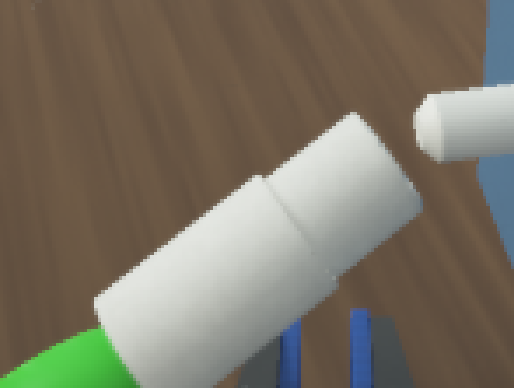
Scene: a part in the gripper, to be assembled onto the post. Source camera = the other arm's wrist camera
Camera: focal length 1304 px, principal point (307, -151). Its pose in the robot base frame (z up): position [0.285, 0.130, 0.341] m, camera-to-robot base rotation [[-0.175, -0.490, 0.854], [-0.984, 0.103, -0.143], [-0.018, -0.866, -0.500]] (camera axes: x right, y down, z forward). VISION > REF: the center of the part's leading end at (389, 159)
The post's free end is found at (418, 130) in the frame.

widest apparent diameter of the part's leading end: 120 px
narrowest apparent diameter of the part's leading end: 8 px
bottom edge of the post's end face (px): (421, 148)
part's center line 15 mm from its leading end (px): (246, 270)
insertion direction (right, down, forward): [0.99, -0.10, 0.13]
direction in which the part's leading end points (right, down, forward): [0.80, -0.58, 0.15]
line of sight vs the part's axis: 86°
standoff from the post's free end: 0.0025 m
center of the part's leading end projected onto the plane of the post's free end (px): (417, 155)
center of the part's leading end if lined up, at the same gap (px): (389, 134)
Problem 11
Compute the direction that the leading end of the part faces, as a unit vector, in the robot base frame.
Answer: [0.27, -0.87, 0.41]
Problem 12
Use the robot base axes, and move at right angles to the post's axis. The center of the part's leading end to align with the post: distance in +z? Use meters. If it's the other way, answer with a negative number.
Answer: 0.0028
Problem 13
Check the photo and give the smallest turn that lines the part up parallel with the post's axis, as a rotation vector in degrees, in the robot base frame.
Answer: [24, 0, -17]
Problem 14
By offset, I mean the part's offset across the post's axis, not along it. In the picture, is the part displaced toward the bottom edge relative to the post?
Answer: Yes
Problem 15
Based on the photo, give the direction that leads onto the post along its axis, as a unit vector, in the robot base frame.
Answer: [-0.01, -1.00, 0.00]
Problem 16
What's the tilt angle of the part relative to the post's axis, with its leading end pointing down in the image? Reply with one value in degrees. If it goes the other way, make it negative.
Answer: -29
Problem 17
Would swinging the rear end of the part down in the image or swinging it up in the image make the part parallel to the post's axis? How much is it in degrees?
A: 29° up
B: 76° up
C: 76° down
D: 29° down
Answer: A
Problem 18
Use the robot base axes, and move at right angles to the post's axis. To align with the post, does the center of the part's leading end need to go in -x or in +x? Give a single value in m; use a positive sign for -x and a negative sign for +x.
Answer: 0.0000
